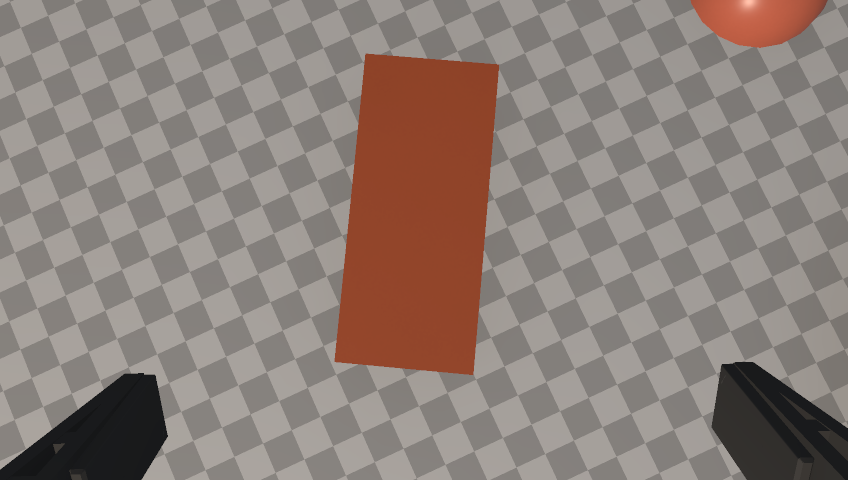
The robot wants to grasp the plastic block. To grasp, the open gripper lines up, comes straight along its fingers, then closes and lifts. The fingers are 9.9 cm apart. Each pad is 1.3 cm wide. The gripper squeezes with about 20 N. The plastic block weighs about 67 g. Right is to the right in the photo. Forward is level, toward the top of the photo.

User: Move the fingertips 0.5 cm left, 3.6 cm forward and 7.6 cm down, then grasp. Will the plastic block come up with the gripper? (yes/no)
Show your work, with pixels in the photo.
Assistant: Open fingertips: [257, 241] and [582, 234]
Their height above the table: 0.9 cm
Way in: clear.
The fingers overlap it by 1.7 cm from their tips.
Width at the pads: 4.0 cm
Once gripped, the pads press on it about 5° from head-on.
Weight: about 67 g
Center of mass: [419, 215]
The pads can hold that.
Answer: yes
